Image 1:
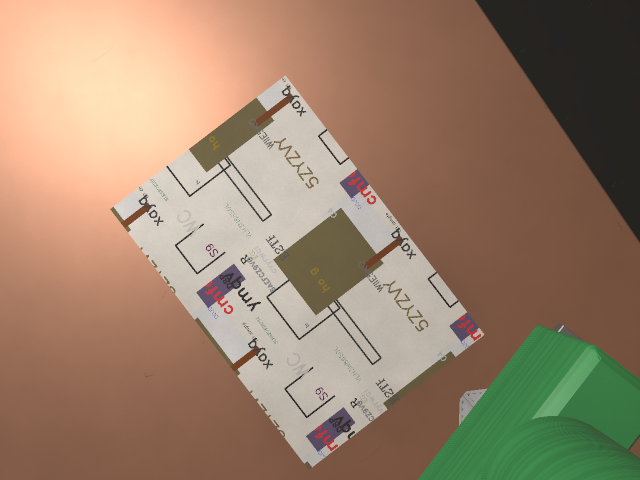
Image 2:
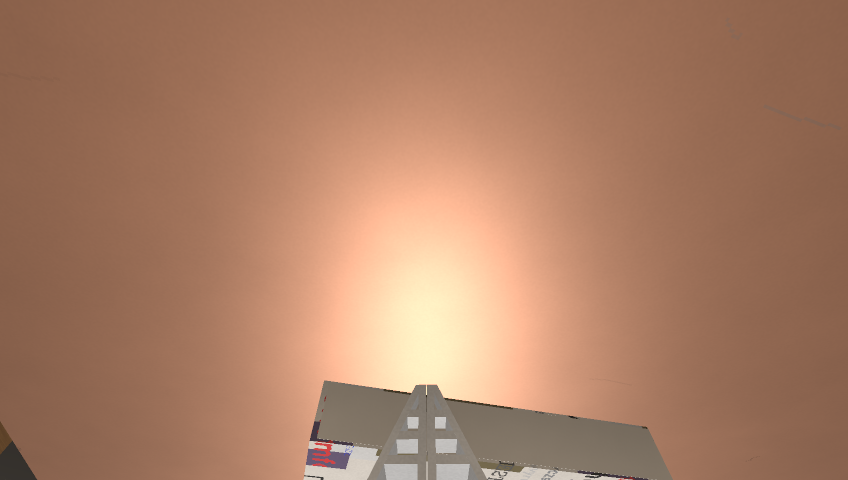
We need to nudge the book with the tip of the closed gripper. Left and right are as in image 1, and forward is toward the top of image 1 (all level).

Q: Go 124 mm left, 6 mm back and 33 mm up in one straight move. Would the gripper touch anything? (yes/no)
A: no
